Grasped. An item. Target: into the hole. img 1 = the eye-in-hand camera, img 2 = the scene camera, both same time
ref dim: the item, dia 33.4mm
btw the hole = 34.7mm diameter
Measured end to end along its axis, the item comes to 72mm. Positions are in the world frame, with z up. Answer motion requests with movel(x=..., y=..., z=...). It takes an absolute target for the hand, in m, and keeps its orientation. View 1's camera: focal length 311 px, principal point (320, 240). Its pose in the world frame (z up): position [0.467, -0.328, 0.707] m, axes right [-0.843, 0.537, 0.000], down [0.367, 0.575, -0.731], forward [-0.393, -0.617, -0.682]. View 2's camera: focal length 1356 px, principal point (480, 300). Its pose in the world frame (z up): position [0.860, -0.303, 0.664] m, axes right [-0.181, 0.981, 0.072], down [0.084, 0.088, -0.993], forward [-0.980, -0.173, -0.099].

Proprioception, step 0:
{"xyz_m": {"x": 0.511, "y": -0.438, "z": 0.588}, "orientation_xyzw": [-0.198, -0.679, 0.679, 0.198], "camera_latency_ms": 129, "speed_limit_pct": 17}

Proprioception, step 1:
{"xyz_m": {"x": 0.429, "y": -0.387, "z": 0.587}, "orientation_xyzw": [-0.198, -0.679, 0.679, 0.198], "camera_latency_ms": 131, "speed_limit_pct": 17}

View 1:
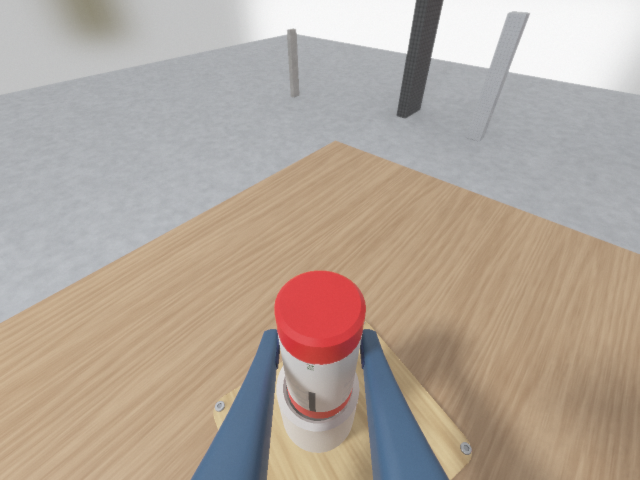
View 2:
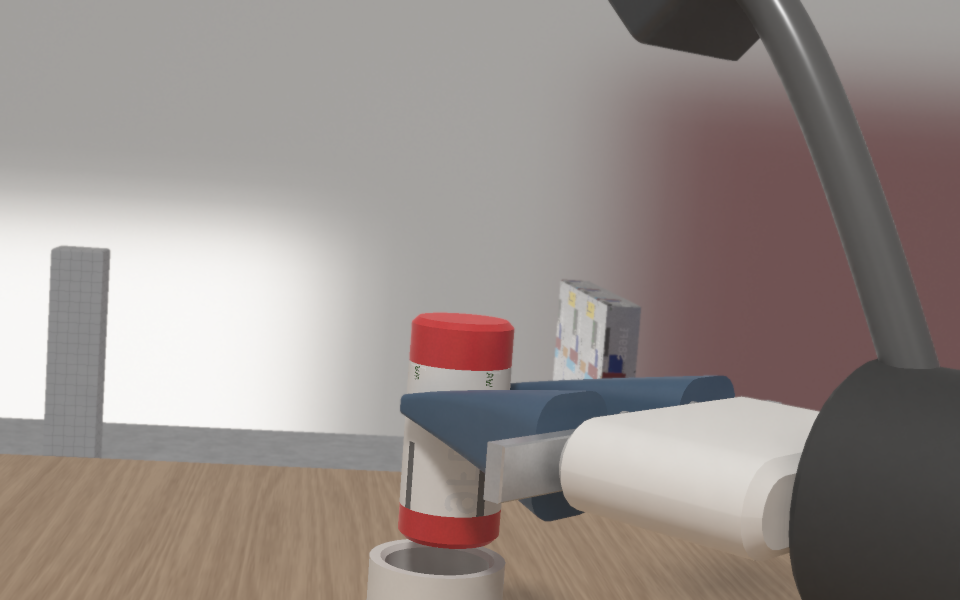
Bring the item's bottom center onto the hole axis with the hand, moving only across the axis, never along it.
movel(x=0.428, y=-0.390, z=0.587)
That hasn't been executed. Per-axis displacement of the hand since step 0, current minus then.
{"x": -0.082, "y": 0.051, "z": -0.001}
